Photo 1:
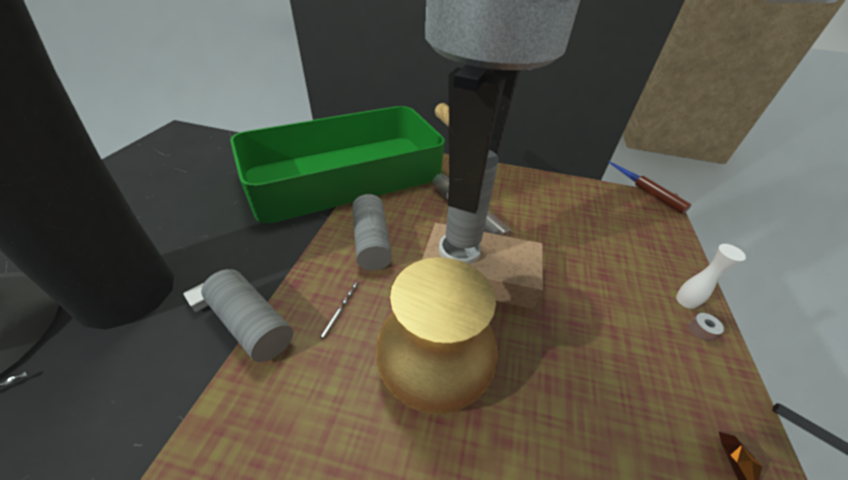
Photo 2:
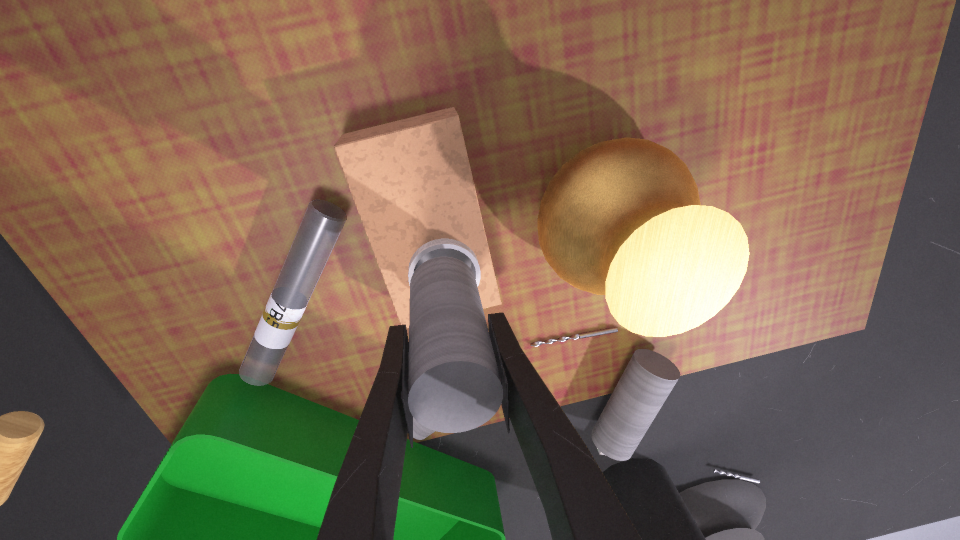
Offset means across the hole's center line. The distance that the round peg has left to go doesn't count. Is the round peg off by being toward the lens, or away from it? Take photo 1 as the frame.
Away from the lens, 0.9 mm.
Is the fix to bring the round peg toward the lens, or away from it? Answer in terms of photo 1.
Toward the lens, 0.9 mm.
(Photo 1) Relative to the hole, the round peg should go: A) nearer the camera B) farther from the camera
A
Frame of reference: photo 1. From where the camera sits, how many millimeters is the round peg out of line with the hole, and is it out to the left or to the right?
1.6 mm, to the right
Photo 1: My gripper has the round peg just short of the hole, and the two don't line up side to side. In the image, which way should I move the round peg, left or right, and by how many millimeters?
Left, 1.6 mm
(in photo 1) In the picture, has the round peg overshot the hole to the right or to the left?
It has overshot to the right.
